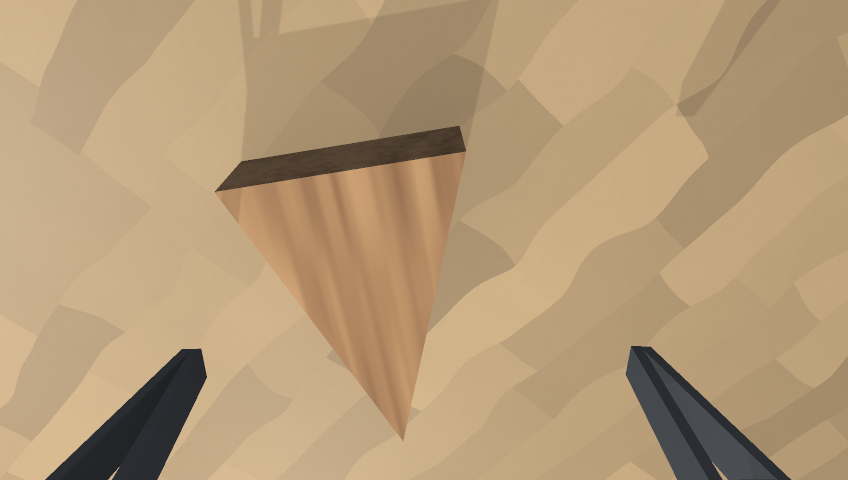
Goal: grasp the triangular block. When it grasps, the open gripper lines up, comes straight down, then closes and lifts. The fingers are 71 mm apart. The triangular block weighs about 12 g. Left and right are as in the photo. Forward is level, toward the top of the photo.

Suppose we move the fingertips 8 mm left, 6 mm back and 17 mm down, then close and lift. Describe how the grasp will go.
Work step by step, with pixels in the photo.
Open fingertips: [198, 336] and [556, 334]
Their height above the table: 11 mm
Way in: clear.
The fingers overlap it by 5 mm from their tips.
Width at the pads: 18 mm
Once gripped, the pads press on it about 20° from head-on.
Weight: about 12 g
Center of mass: [367, 255], 16 mm horizontally from the middle of where it's gripped
The pads can hold that.
Answer: It's held firmly, and lifts cleanly.

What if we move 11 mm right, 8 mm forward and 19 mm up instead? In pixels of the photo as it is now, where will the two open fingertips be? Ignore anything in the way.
[230, 405] and [769, 401]

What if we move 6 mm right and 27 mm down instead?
[274, 282] and [612, 280]

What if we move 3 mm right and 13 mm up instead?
[194, 421] and [677, 417]

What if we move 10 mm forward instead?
[194, 313] and [637, 311]
